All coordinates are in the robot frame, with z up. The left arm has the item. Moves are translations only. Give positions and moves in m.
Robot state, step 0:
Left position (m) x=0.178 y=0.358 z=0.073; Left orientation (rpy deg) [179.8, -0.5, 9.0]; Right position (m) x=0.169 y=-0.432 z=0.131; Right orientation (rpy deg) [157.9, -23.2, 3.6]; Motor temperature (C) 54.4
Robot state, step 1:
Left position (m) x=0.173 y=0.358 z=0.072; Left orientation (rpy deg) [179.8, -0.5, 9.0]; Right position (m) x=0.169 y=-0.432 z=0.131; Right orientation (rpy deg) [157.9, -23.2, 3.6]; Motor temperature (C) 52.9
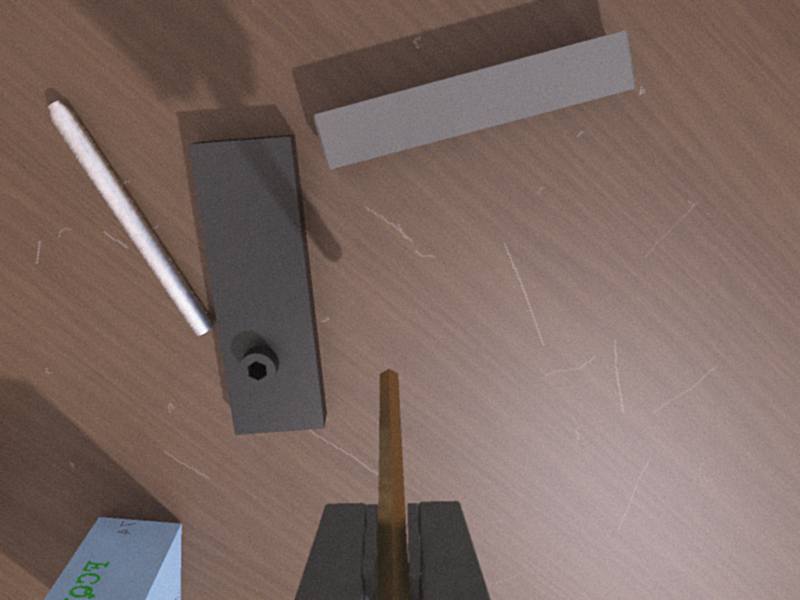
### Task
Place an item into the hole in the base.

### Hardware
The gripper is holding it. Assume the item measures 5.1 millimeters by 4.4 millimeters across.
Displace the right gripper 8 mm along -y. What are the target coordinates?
x=0.169 y=-0.440 z=0.131
